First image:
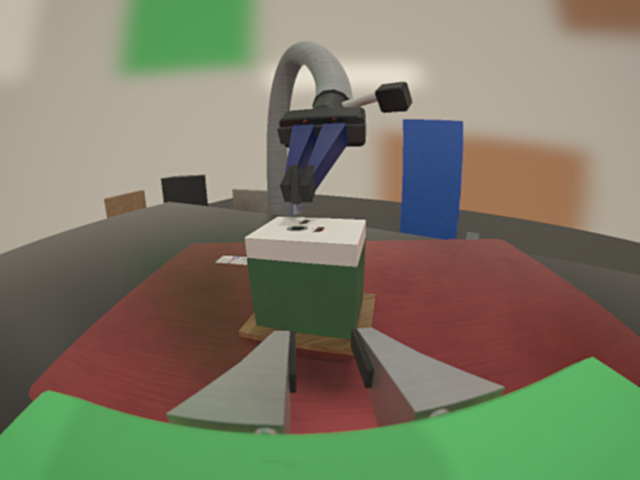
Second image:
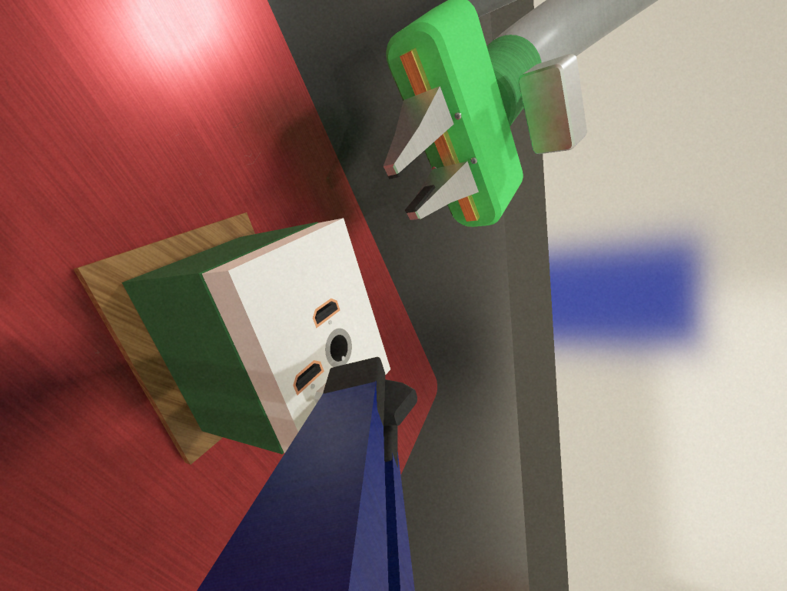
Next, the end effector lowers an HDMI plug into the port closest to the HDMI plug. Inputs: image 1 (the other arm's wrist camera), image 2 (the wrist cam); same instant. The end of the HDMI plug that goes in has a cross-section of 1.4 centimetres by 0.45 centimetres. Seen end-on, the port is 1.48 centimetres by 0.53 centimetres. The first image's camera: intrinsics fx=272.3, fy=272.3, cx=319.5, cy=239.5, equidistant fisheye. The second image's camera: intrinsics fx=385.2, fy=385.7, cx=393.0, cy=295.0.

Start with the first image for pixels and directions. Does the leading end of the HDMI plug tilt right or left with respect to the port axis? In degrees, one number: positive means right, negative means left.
1
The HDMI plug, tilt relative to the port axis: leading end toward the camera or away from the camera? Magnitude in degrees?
Toward, 4°
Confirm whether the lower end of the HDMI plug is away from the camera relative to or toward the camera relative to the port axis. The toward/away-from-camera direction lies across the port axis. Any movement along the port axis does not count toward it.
Away
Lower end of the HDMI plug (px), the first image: [298, 213]
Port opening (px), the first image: [304, 221]
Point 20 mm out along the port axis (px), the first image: [304, 199]
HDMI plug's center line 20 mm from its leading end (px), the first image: [297, 190]
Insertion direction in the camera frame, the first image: [0.02, 0.95, 0.32]
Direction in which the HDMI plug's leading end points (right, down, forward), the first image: [0.04, 0.97, 0.26]
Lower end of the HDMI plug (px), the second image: [325, 388]
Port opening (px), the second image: [308, 375]
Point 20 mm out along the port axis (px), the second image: [345, 379]
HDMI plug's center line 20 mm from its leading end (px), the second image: [363, 397]
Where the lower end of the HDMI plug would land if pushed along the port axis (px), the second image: [312, 386]
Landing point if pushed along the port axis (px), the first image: [299, 221]
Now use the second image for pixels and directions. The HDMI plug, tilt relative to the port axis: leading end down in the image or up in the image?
Up
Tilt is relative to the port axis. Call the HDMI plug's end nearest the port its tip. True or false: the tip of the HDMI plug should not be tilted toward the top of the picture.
True
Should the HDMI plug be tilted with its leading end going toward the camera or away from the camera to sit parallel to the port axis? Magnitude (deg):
Toward, 1°
